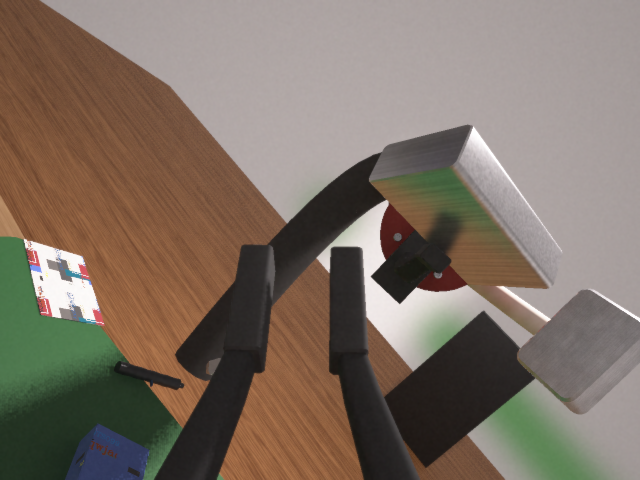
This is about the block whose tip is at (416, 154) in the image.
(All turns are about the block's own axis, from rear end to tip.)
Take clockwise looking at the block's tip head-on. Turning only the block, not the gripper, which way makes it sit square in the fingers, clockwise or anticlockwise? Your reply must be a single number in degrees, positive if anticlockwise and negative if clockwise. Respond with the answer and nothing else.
-30

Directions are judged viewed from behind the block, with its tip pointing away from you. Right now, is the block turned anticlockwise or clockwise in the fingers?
clockwise

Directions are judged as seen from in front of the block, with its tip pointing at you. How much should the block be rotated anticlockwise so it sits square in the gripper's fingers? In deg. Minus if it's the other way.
-30
